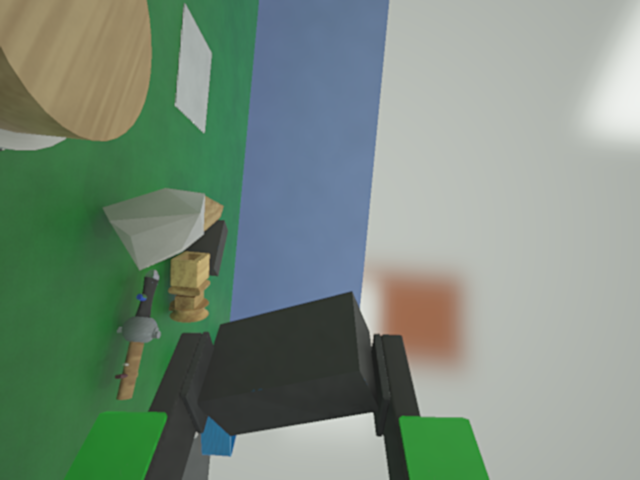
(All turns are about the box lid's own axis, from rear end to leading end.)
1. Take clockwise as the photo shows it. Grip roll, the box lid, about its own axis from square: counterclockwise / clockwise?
Counterclockwise

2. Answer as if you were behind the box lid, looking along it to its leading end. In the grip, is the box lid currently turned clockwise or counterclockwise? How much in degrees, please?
Counterclockwise, 20°

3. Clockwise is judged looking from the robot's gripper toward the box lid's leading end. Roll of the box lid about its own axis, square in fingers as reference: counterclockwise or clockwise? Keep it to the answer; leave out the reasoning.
Counterclockwise
